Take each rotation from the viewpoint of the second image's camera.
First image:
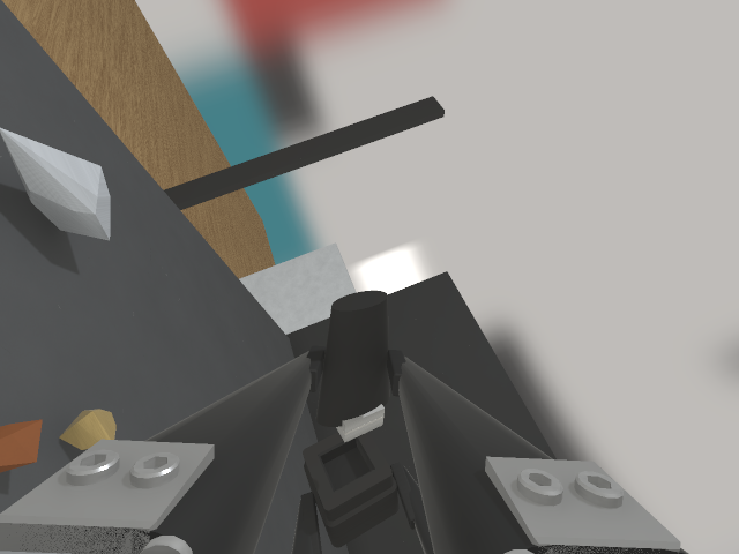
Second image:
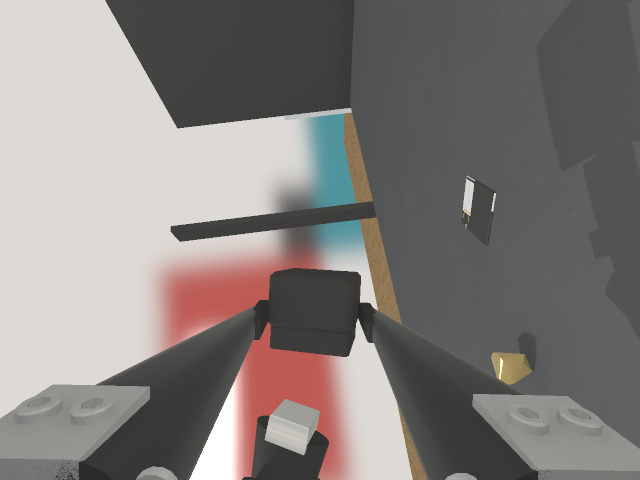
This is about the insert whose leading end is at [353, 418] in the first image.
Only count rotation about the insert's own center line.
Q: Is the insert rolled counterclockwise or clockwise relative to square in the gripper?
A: Clockwise
